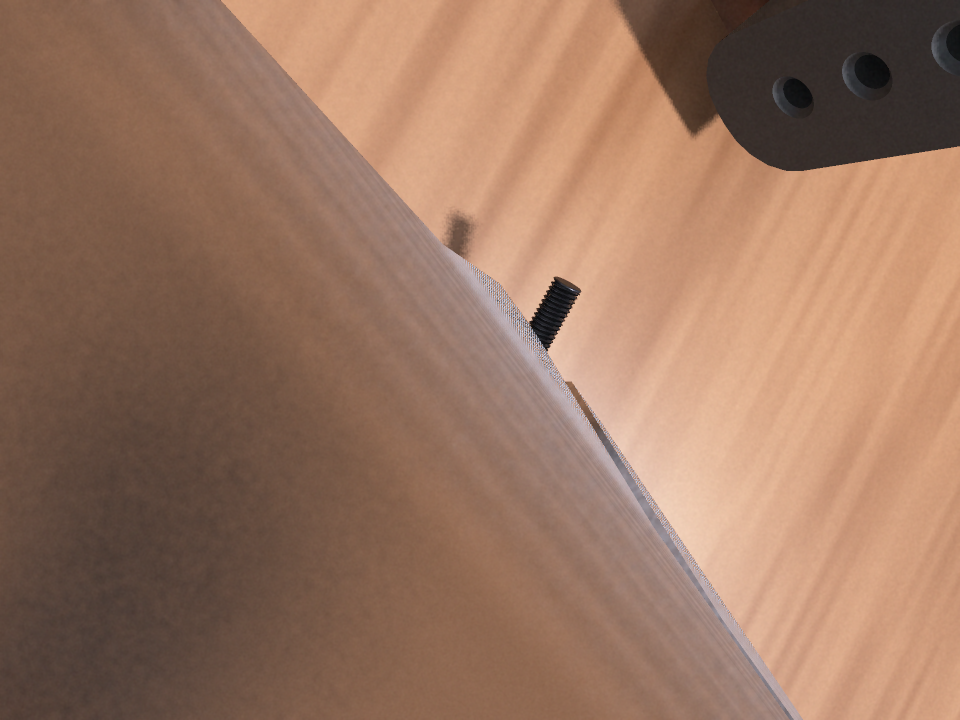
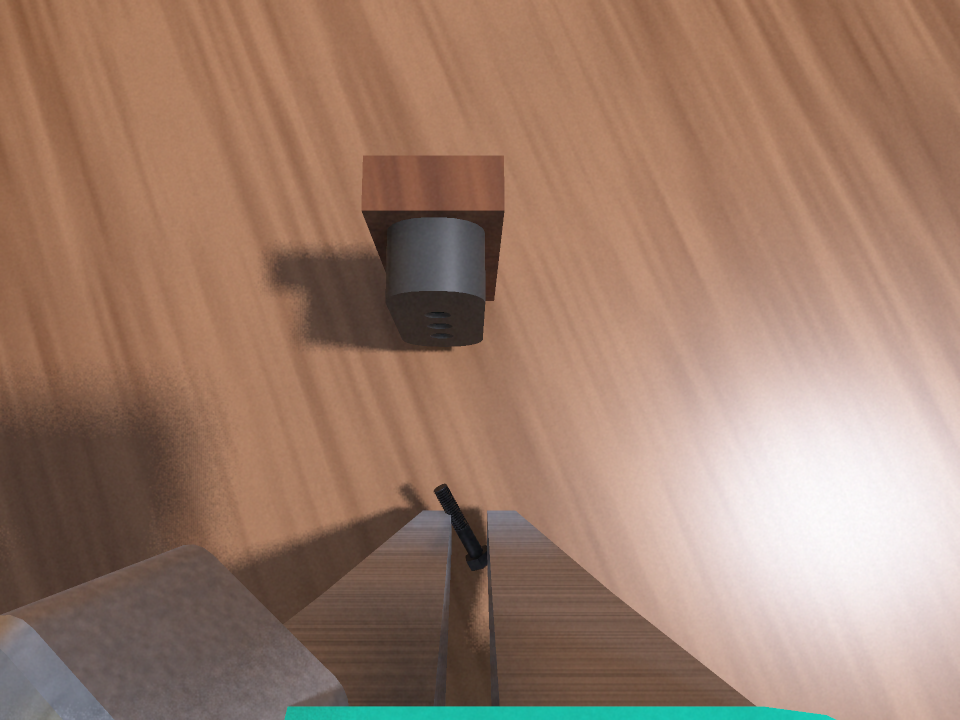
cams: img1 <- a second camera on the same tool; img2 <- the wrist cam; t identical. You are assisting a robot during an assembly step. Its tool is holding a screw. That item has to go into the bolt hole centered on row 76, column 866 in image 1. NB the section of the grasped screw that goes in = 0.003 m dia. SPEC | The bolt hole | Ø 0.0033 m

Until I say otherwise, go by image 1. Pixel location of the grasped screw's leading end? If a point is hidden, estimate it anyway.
[568, 283]

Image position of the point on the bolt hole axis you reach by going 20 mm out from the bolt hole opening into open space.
[709, 216]

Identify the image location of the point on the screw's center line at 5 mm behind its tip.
[542, 329]

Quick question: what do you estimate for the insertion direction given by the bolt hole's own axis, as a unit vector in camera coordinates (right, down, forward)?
[0.74, -0.64, 0.18]

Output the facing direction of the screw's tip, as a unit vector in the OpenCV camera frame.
[0.45, -0.85, -0.29]

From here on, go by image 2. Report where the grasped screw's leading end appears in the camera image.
[439, 487]

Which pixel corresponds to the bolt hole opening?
[439, 326]

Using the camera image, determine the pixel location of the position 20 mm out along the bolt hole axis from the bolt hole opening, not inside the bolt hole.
[438, 434]

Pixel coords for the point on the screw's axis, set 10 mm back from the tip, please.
[463, 530]

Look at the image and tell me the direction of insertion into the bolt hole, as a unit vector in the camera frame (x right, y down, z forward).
[0.00, -0.98, 0.19]

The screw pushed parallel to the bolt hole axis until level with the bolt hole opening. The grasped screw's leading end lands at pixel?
[441, 337]

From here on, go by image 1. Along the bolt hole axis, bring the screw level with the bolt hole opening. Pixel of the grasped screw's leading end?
[779, 99]

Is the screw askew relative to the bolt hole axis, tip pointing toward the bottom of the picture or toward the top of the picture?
up

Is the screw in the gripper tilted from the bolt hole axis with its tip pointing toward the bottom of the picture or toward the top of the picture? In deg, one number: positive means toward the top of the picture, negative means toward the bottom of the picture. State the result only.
19.0

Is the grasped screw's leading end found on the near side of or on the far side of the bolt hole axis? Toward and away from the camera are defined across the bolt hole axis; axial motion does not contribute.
far side

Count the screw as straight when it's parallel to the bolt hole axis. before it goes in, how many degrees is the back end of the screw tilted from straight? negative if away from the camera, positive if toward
-29.1°

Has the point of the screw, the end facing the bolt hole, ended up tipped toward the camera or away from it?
Toward the camera
